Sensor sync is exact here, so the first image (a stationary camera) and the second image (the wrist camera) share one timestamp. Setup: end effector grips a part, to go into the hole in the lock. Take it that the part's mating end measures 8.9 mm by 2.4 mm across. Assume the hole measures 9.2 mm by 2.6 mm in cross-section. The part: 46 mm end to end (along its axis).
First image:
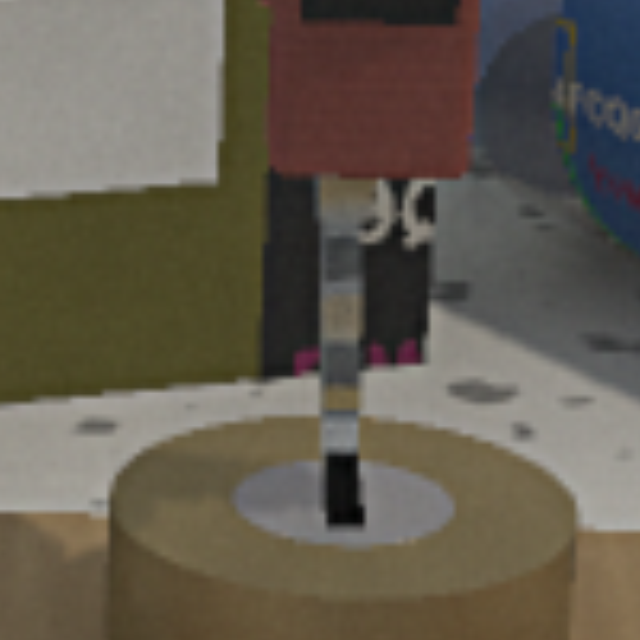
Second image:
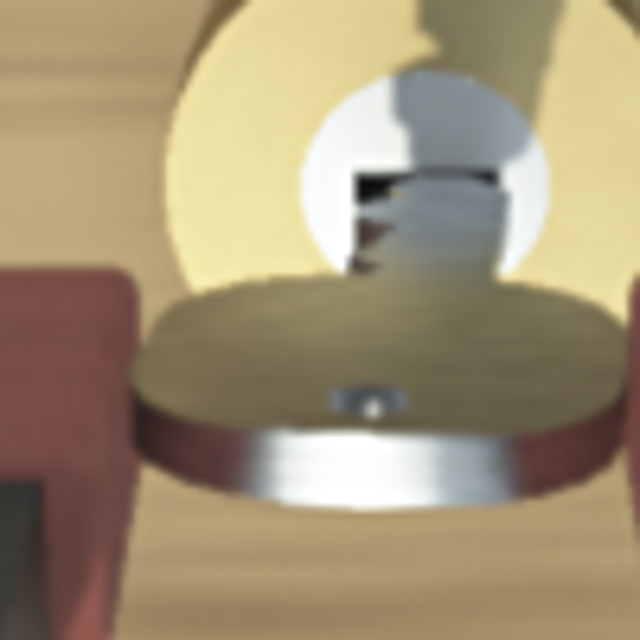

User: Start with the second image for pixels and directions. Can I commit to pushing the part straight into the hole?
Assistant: Not yet. Swing the part's back end 6 deg right and 3 deg to the far side, pivoting on its tip. Move the part 0.9 mm left. Then slide it straight in.
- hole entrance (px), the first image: [343, 502]
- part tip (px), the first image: [339, 471]
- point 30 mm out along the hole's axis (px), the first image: [365, 80]
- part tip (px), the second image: [440, 194]
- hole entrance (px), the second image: [426, 188]
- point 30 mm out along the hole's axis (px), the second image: [433, 376]
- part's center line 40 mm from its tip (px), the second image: [369, 427]
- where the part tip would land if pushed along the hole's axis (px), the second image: [440, 183]
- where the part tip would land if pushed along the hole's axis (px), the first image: [338, 497]
